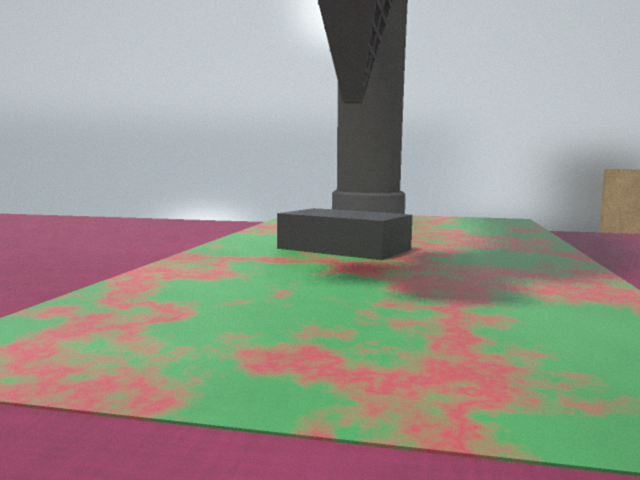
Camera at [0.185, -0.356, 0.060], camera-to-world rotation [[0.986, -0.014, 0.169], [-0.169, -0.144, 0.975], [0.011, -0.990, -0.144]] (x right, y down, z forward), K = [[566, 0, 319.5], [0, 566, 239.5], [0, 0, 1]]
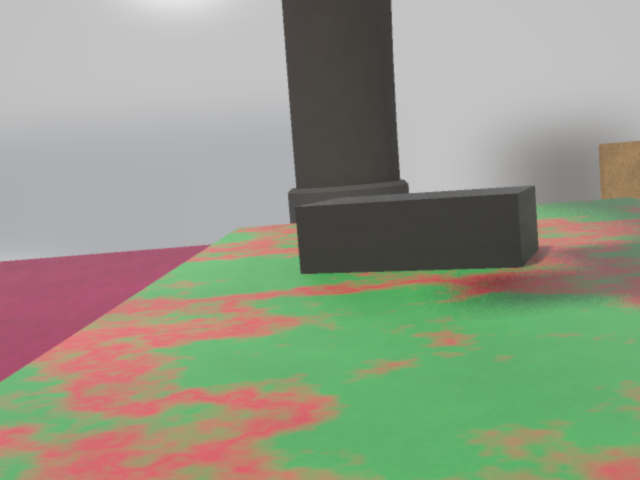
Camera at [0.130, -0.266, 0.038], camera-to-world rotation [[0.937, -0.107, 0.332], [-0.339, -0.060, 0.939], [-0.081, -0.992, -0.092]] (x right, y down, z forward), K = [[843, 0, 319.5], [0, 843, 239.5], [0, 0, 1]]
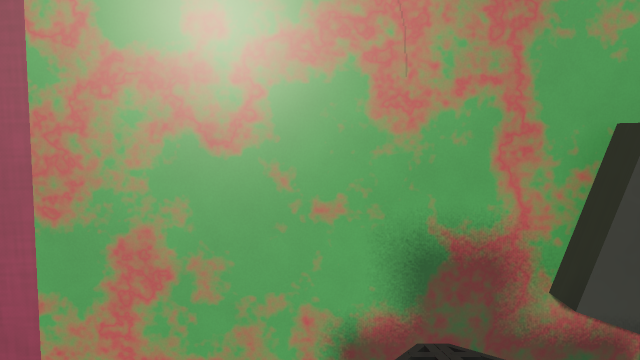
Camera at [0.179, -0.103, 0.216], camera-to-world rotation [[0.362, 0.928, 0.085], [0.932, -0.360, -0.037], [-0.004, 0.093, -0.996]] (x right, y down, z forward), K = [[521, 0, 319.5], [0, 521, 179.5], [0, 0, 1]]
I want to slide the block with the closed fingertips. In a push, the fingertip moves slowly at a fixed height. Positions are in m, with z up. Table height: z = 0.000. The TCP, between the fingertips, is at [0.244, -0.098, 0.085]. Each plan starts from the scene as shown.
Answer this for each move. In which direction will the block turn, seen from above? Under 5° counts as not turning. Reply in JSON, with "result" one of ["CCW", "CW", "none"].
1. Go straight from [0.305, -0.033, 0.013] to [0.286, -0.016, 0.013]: {"result": "none"}
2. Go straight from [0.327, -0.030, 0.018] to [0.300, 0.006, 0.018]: {"result": "CCW"}
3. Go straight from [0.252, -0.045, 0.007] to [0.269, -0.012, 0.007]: {"result": "CCW"}
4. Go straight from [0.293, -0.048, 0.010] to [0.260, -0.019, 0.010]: {"result": "CW"}
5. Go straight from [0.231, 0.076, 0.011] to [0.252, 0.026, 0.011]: {"result": "none"}
